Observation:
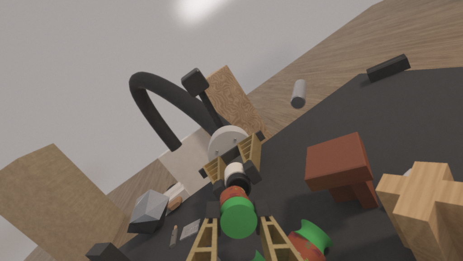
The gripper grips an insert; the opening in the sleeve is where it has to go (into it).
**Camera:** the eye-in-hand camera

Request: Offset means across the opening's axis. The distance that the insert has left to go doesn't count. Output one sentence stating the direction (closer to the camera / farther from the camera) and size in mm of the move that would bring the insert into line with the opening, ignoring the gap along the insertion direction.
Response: Move it 2.0 mm closer to the camera.
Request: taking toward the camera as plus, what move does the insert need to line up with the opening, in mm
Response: +2.0 mm
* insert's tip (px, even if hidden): (235, 195)
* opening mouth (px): (238, 189)
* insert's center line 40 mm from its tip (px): (238, 219)
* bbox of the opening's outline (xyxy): [228, 179, 249, 198]
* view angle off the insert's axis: 27°
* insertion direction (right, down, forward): [-0.05, -0.16, 0.99]
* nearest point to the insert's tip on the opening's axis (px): (239, 192)
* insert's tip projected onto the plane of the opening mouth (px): (234, 191)
